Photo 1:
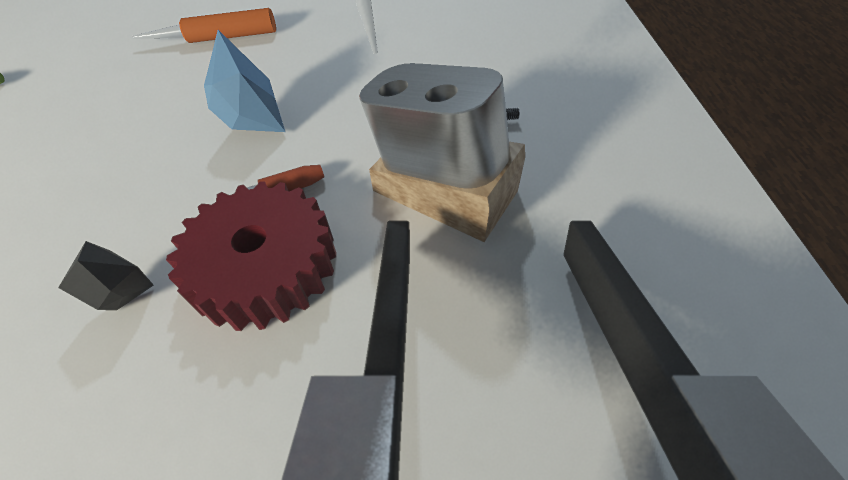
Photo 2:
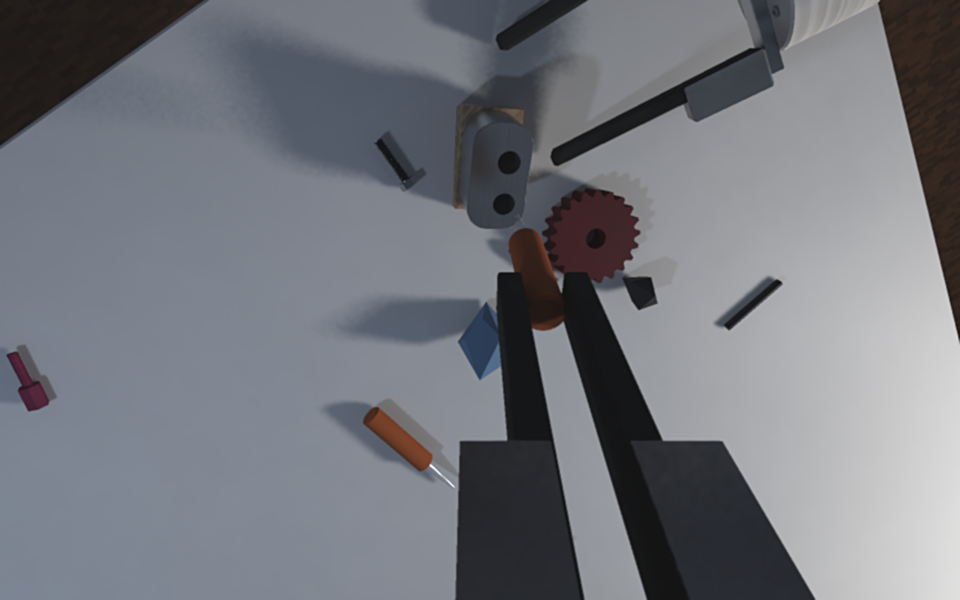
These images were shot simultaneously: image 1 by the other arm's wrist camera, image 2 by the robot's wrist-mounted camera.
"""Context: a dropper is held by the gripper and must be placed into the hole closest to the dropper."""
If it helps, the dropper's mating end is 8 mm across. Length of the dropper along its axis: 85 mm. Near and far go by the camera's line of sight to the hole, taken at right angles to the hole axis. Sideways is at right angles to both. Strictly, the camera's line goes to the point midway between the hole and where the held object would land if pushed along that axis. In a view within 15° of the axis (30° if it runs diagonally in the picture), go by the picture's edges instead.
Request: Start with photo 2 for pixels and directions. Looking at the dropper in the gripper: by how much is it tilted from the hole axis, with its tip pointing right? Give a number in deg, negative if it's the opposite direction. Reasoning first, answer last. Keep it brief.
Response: Tip at [516, 215]
50 mm back along its center line: [531, 263]
If it were straight, that would be at [546, 263]
The difference has a component of 13.3 px left
At about 2.6 px/mm, that's 13.3 / 2.6 = 5.1 mm
Its back end leans asin(5.1 / 50) = 6° that way, so its tip points right
Answer: 6
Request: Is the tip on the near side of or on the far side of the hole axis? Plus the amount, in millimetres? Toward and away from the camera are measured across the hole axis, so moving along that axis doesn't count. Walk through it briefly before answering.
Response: Photo 2: tip at [516, 215], hole at [503, 204]
Photo 1: tip at [375, 52], hole at [393, 88]
Let g be the gap along the axis, d the offset away from photo 2's camera, and s the offset to the right in photo 2
s ≈ 2.7 mm
In photo 2 it looks 7.7 mm out along the axis: 0.4 g + 0.91 d - 0.01 s = 7.7
In photo 1 it looks 12.3 mm out along the axis: 0.9 g + 0.05 d - 0.42 s = 12.3
Solving: g = 14.8 mm, d = 2.0 mm
Answer: Far side, 2.0 mm
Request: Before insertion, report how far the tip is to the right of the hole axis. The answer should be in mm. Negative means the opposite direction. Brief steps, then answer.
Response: Tip at [516, 215], hole at [503, 204]
Gap along the axis ≈ 14.8 mm
Pushed straight in, it lands at [510, 204]
Its miss has a component of 5.4 px right
Scale that way ≈ 2.0 px/mm
Offset = 5.4 / 2.0 = 2.7 mm
Answer: 2.7
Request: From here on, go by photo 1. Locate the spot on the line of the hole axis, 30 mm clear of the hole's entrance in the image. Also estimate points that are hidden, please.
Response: [367, 1]
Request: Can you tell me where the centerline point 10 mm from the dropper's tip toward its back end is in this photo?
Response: [368, 21]
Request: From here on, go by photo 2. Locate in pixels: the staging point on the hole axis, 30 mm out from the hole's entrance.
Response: [517, 227]
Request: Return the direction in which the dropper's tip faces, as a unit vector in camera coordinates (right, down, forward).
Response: [-0.03, -0.52, 0.85]
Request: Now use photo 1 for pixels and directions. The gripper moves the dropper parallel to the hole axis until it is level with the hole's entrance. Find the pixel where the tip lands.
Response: [388, 92]
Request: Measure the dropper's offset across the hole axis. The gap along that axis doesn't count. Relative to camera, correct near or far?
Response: Far
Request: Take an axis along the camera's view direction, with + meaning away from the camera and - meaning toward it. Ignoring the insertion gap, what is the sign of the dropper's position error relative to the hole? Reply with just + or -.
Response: -
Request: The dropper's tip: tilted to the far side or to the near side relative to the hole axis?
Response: Near side
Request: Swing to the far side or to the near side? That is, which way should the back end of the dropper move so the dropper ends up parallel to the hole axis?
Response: Near side
